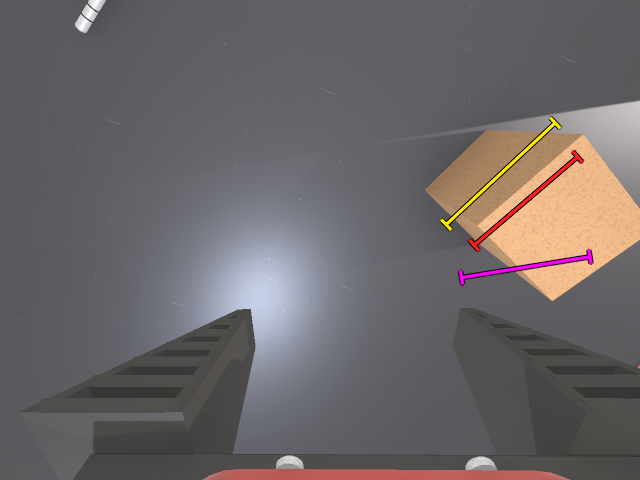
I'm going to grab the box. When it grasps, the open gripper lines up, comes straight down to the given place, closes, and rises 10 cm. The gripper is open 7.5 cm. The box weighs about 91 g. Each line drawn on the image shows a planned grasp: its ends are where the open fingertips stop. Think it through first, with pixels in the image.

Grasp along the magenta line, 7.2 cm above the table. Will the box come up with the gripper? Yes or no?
Open fingertips: (461, 277) and (589, 256)
Way in: a finger hits the box at (612, 258).
Answer: No
